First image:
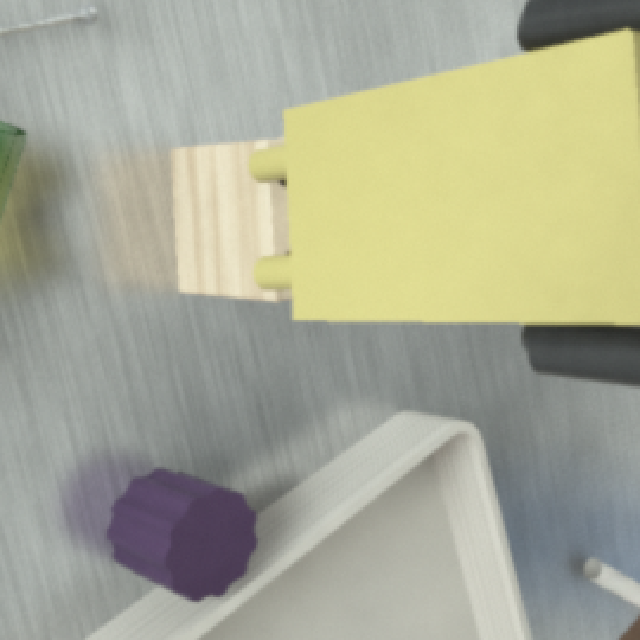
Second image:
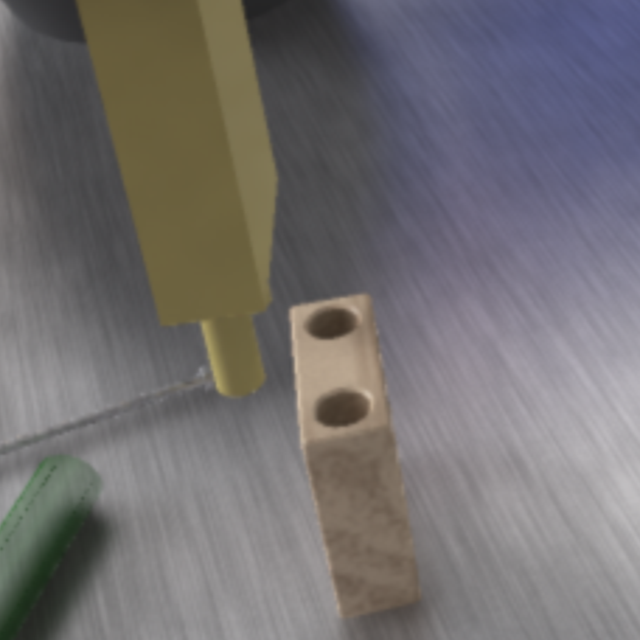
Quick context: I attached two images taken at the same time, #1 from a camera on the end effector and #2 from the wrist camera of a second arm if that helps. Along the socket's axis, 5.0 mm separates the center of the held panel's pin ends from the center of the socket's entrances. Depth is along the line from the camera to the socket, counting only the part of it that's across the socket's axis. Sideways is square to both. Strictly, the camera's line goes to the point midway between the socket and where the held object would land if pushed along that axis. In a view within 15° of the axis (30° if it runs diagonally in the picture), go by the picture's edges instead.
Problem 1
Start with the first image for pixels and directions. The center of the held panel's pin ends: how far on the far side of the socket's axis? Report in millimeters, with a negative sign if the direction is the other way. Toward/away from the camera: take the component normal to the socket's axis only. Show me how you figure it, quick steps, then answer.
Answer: The first image: tip at (262, 219), socket at (294, 218)
The second image: tip at (246, 344), socket at (337, 362)
Let g be the gap along the axis, d the offset away from the first image's camera, and s the offset downward in the first image
s ≈ 0.2 mm
In the first image it looks -5.4 mm out along the axis: 0.62 g + 0.79 d = -5.4
In the second image it looks 4.8 mm out along the axis: 0.79 g - 0.08 d - 0.61 s = 4.8
Solving: g = 5.1 mm, d = -10.9 mm
So: -10.9
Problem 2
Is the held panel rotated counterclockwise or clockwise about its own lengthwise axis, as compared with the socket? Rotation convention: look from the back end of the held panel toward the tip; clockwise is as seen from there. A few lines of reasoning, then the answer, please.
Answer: Across its tip, its midline runs from (259, 150) to (265, 289)
Matched to the socket, that would run from (255, 150) to (269, 288)
So it's rolled about 4° clockwise
So: clockwise
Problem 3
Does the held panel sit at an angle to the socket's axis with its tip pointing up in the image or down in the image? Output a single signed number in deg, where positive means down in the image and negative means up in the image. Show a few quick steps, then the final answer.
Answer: Tip at (262, 219)
50 mm back along its center line: (481, 195)
If it were straight, that would be at (483, 220)
The difference has a component of 24.2 px up in the image
At about 7.34 px/mm, that's 24.2 / 7.34 = 3.3 mm
Its back end leans asin(3.3 / 50) = 4° that way, so its tip points down in the image
So: 4
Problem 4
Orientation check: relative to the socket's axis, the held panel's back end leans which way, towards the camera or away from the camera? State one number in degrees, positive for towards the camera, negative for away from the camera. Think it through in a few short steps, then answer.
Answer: Tip at (262, 219)
50 mm back along its center line: (481, 195)
If it were straight, that would be at (483, 220)
The difference has a component of 2.0 px towards the camera
At about 4.77 px/mm, that's 2.0 / 4.77 = 0.4 mm
Its back end leans asin(0.4 / 50) = 0° that way
So: 0
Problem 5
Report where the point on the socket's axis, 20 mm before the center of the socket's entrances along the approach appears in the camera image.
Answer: (368, 218)
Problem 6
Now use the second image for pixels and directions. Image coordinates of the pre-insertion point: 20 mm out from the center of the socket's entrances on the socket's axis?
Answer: (313, 238)
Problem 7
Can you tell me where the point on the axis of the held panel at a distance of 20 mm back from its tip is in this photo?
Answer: (215, 210)
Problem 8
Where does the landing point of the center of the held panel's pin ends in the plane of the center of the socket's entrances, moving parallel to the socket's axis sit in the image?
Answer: (253, 374)
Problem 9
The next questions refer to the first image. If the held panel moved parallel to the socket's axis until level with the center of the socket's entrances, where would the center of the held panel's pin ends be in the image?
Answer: (245, 219)
